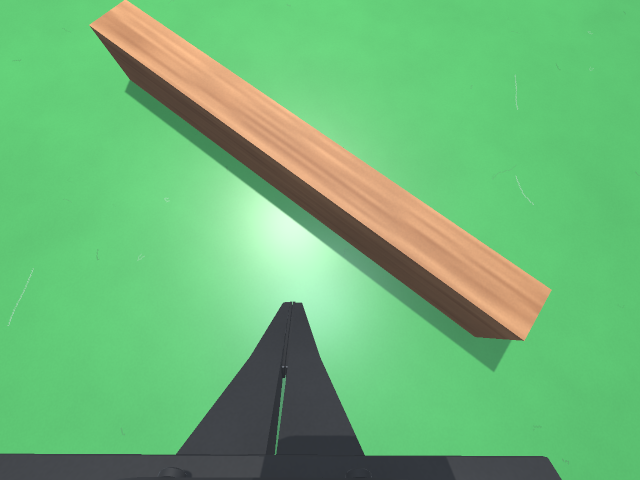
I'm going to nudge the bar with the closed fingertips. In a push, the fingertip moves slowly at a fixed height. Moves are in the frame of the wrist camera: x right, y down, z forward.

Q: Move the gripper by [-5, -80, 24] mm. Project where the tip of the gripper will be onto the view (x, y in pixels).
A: [287, 125]

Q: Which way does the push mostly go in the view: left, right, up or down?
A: up

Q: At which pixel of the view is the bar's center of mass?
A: [292, 160]

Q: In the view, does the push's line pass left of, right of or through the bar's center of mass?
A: Through it

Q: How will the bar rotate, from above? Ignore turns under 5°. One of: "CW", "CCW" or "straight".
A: straight

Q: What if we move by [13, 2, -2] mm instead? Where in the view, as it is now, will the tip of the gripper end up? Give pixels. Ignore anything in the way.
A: [325, 312]

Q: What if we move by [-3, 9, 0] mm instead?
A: [284, 328]

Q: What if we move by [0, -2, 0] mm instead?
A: [292, 300]

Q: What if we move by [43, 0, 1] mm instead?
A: [402, 306]
